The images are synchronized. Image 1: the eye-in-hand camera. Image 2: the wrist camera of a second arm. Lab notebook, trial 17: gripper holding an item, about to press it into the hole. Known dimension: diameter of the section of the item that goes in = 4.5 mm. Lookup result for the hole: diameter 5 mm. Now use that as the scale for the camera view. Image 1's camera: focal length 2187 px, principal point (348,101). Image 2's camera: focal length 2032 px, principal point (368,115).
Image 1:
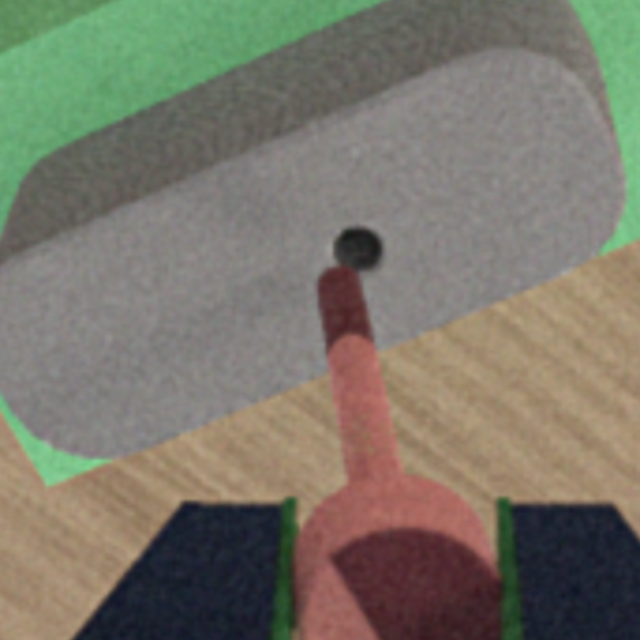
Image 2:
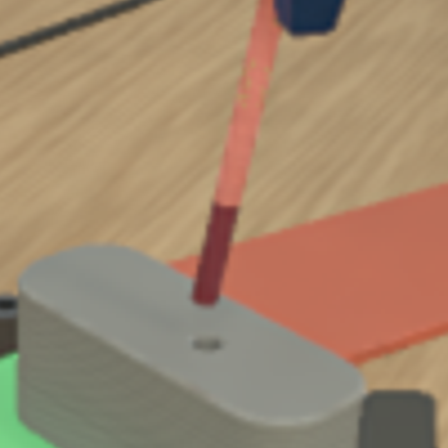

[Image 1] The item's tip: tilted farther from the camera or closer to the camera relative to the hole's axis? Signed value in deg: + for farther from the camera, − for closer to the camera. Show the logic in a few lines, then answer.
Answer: Tip at (339,287)
50 mm back along its center line: (382,518)
If it were straight, that would be at (323,596)
The difference has a component of 75.0 px closer to the camera
At about 11.24 px/mm, that's 75.0 / 11.24 = 6.7 mm
Its tail end leans asin(6.7 / 50) = 8° that way, so its tip points farther from the camera
=> 8
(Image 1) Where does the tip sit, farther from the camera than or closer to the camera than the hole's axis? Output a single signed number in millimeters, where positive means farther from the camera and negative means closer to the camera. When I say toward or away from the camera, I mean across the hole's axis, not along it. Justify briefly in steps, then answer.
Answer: Image 1: tip at (339,287), hole at (357,252)
Image 2: tip at (204,299), hole at (206,342)
Let g be the gap along the axis, d the offset away from image 1's camera, and s the offset to the right in image 1
s ≈ -1.6 mm
In image 1 it looks 3.4 mm out along the axis: 0.45 g + 0.89 d + 0.01 s = 3.4
In image 2 it looks 6.8 mm out along the axis: 0.87 g - 0.14 d - 0.47 s = 6.8
Solving: g = 7.0 mm, d = 0.3 mm
=> 0.3
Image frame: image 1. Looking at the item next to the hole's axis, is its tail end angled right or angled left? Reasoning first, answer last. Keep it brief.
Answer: Tip at (339,287)
50 mm back along its center line: (382,518)
If it were straight, that would be at (323,596)
The difference has a component of 55.9 px right
At about 13.29 px/mm, that's 55.9 / 13.29 = 4.2 mm
Its tail end leans asin(4.2 / 50) = 5° that way, so its tip points left
=> Right
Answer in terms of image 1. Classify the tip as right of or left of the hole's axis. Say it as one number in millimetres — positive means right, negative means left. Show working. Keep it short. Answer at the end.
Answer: Tip at (339,287), hole at (357,252)
Gap along the axis ≈ 7.0 mm
Pushed straight in, it lands at (340,254)
Its miss has a component of 16.3 px left
Scale that way ≈ 10.03 px/mm
Offset = 16.3 / 10.03 = 1.6 mm
=> -1.6
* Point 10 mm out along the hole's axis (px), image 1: (355,299)
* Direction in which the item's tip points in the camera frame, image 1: [-0.07, -0.26, 0.96]
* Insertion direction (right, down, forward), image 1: [0.02, -0.39, 0.92]
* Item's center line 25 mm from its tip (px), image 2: (235,164)
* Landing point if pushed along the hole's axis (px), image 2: (202,337)
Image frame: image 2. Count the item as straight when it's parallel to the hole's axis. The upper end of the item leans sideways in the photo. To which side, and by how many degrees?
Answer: Right, 9°
